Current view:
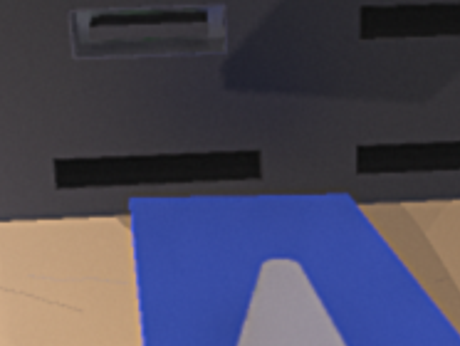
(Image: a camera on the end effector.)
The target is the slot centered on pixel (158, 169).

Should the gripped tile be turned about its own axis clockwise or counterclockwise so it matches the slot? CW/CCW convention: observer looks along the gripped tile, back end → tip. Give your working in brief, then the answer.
Across its tip, its midline runs from (130, 211) to (347, 207)
Matched to the slot, that would run from (130, 217) to (347, 202)
So it's rolled about 3° clockwise
So: Counterclockwise
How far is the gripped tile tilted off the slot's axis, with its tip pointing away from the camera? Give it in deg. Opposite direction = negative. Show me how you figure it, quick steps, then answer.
If it were straight, the gripped tile would be seen about 22° from end-on
It's seen about 17° from end-on
Its back end leans 22 - 17 = 5° closer to the camera, so its tip points farther from the camera
So: 5
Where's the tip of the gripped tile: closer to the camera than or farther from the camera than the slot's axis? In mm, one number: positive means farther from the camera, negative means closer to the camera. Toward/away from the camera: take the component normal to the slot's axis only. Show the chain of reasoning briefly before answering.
Tip at (240, 209), slot at (158, 169)
Gap along the axis ≈ 21.1 mm
Pushed straight in, it lands at (235, 171)
Its miss has a component of 4.2 px farther from the camera
Scale that way ≈ 4.79 px/mm
Offset = 4.2 / 4.79 = 0.9 mm
So: 0.9
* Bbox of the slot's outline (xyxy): [53, 150, 261, 189]
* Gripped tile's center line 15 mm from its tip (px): (250, 233)
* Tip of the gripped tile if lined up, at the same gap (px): (157, 208)
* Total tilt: 7 degrees
